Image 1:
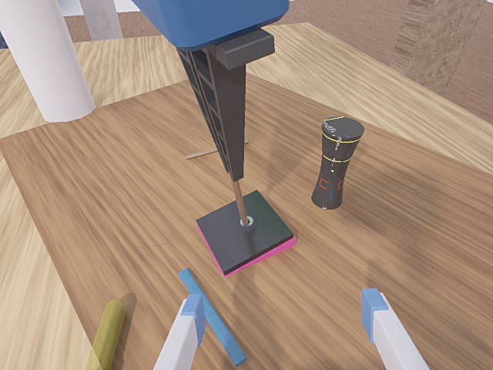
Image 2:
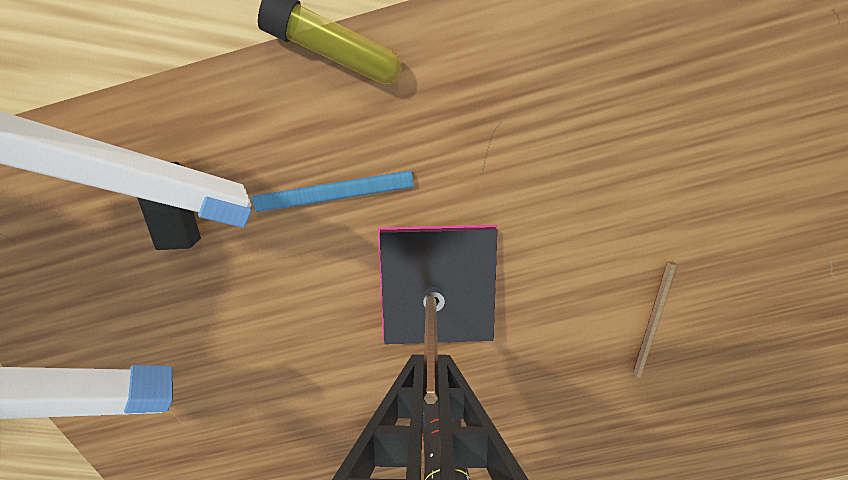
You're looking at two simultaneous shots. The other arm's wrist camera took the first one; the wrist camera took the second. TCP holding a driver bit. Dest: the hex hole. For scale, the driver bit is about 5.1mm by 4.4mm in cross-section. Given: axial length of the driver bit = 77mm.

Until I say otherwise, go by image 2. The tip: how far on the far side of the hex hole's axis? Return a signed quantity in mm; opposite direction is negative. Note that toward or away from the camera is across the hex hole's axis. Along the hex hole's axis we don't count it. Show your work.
Image 2: tip at (431, 300), hex hole at (434, 302)
Image 1: tip at (245, 222), hex hole at (246, 221)
Let g be the gap along the axis, d the offset away from image 2's camera, and s the offset to the right in image 2
s ≈ -1.3 mm
In image 2 it looks -1.1 mm out along the axis: 0.41 g + 0.91 d + 0.01 s = -1.1
In image 1 it looks -0.4 mm out along the axis: 0.63 g + 0.32 d + 0.71 s = -0.4
Solving: g = 1.9 mm, d = -2.0 mm
So: -2.0

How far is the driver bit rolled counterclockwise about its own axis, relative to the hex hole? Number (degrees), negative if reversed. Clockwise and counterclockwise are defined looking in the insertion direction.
-1

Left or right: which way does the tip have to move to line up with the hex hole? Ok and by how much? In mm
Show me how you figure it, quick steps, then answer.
Tip at (431, 300), hex hole at (434, 302)
Gap along the axis ≈ 1.9 mm
Pushed straight in, it lands at (430, 298)
Its miss has a component of 2.7 px left
Scale that way ≈ 2.02 px/mm
Offset = 2.7 / 2.02 = 1.3 mm
So: 1.3 mm right

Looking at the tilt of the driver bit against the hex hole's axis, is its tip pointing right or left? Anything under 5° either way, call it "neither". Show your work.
Tip at (431, 300)
50 mm back along its center line: (430, 352)
If it were straight, that would be at (438, 354)
The difference has a component of 7.4 px left
At about 2.69 px/mm, that's 7.4 / 2.69 = 2.8 mm
Its back end leans asin(2.8 / 50) = 3° that way, so its tip points right
So: neither
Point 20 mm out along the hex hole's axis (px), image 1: (242, 205)
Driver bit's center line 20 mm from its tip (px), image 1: (241, 207)
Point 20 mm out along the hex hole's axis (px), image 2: (436, 320)
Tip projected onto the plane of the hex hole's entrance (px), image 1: (245, 223)
